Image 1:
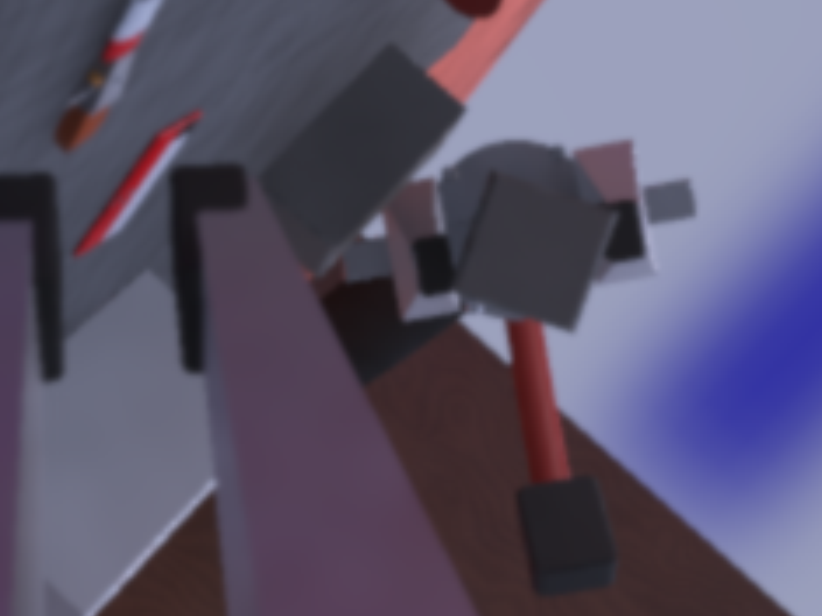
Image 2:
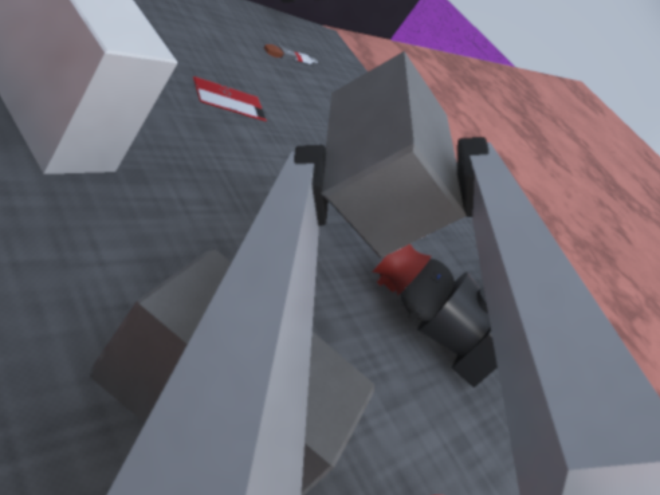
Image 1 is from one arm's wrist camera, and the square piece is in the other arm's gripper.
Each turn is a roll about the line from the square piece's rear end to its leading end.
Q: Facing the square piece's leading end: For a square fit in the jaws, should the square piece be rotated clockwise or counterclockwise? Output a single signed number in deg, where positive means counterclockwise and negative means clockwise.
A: +29.8
